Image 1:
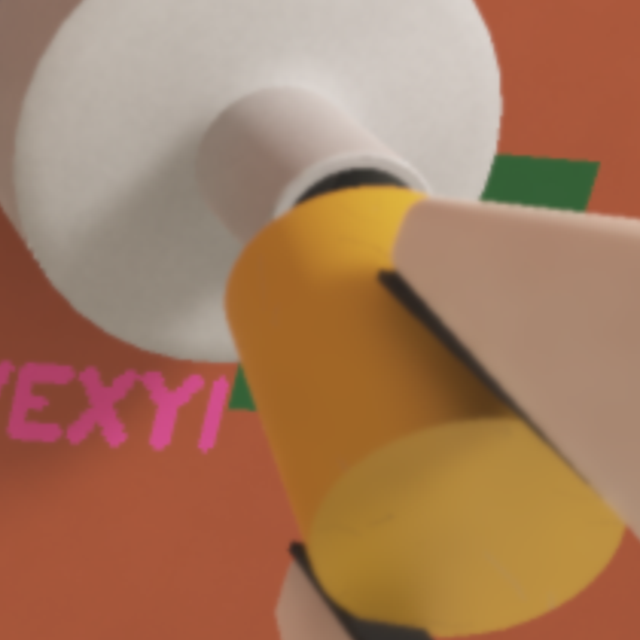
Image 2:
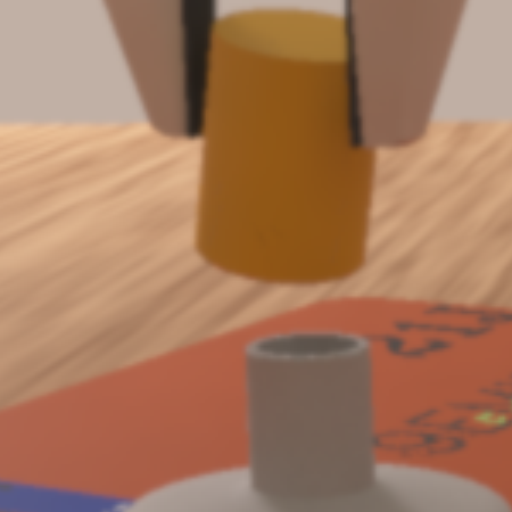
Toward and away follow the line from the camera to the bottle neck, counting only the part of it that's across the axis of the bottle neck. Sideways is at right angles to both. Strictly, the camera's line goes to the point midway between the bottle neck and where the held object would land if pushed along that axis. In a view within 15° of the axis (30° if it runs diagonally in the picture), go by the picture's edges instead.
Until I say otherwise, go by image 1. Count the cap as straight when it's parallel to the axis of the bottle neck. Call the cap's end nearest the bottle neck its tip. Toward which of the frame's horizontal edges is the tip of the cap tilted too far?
Toward the top edge
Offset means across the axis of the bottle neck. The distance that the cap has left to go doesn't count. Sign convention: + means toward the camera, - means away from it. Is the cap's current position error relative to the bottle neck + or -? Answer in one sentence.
The error is +.
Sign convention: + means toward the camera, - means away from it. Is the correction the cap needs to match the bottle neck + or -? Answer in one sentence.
The correction is -.
